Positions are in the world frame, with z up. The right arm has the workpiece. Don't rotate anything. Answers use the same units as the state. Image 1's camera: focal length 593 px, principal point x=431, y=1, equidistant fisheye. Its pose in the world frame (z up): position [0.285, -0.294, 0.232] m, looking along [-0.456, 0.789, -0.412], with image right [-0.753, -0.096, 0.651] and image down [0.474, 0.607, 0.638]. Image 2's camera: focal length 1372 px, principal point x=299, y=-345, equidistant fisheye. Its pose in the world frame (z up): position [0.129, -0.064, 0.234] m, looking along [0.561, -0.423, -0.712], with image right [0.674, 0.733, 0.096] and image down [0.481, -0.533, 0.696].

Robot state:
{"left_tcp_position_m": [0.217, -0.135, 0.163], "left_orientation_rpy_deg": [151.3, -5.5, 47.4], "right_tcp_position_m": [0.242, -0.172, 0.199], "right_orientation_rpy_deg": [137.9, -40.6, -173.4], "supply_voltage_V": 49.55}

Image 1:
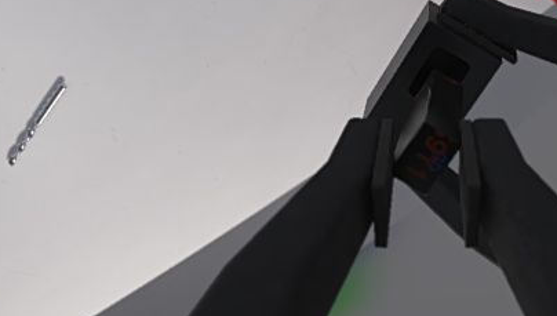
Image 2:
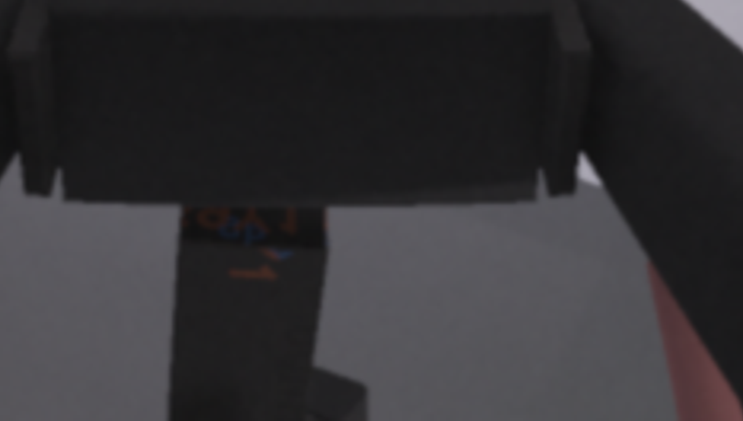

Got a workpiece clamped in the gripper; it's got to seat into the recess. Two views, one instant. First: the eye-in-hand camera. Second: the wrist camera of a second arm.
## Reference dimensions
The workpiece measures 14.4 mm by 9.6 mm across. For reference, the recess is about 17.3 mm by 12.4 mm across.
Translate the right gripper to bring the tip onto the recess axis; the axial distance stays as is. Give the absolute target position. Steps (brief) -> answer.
Now at [0.242, -0.172, 0.199]
Move by [-0.001, -0.001, 0.000]
x: 0.242 - 0.001 = 0.241
y: -0.172 - 0.001 = -0.173
z: 0.199 + 0.000 = 0.199
So: [0.241, -0.173, 0.199]
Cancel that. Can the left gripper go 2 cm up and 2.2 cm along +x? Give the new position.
[0.239, -0.135, 0.183]
